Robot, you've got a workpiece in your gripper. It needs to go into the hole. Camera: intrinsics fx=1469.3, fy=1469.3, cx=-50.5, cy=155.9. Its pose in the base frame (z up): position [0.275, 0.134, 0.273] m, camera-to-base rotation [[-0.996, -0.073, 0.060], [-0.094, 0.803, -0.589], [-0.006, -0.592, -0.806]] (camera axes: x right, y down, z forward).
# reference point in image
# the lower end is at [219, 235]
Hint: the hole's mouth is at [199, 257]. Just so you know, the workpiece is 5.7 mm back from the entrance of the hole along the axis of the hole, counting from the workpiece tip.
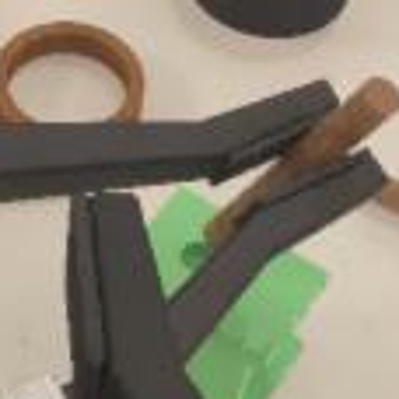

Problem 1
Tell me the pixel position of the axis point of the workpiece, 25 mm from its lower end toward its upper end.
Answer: [283, 180]

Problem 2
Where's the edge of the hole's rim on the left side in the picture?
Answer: [180, 252]

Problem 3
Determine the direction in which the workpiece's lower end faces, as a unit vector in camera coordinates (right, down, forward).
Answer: [-0.30, 0.44, 0.85]

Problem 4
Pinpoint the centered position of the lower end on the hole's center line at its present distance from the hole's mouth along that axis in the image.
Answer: [203, 241]

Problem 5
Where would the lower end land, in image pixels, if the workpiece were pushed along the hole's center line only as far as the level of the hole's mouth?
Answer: [214, 251]

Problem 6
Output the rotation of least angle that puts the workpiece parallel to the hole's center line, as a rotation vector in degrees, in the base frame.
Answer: [7, 19, 0]

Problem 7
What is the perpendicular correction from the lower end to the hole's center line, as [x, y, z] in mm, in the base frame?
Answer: [3.0, 1.5, 0.0]

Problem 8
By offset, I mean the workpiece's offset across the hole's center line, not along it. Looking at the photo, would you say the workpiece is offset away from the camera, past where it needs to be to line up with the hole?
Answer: Yes

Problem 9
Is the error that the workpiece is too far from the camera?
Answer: Yes

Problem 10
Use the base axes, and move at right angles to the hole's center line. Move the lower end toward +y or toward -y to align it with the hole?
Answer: +y

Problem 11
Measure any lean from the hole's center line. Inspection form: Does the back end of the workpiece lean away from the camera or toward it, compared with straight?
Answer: The back end leans 3.2° toward the camera.

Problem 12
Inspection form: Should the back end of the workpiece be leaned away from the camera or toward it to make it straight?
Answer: The back end should be leaned 3.2° away from the camera.

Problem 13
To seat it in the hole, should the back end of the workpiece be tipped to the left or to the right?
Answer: left

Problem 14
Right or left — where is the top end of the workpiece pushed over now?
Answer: It is pushed over to the right.

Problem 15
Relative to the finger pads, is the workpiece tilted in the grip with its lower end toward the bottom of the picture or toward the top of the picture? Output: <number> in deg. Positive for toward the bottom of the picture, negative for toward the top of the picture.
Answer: 0.4
